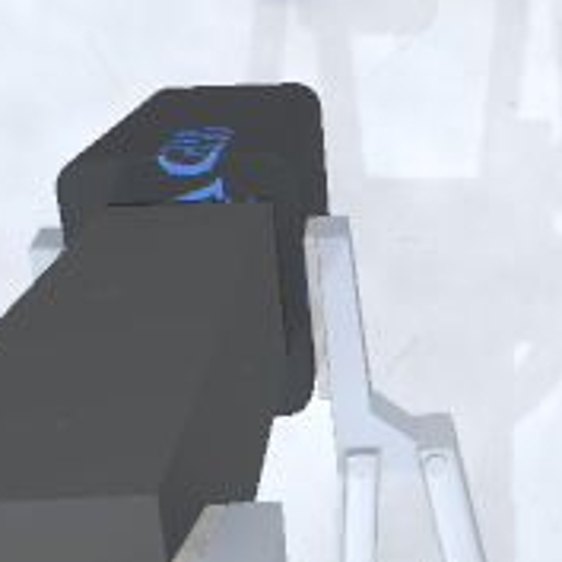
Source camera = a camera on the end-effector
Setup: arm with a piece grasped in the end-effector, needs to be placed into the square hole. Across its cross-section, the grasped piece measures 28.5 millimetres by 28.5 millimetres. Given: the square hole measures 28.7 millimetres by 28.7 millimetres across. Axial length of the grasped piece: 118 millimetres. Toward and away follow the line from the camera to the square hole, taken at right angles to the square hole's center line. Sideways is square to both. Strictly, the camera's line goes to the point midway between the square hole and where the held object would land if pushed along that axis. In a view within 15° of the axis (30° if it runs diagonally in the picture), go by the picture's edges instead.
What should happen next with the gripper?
It's lined up and straight, so guide it straight in.
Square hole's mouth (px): (200, 281)
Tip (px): (198, 285)
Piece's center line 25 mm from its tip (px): (176, 329)
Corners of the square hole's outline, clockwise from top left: (106, 203), (273, 196), (288, 355), (130, 362)
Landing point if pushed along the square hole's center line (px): (200, 281)
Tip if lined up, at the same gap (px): (198, 285)
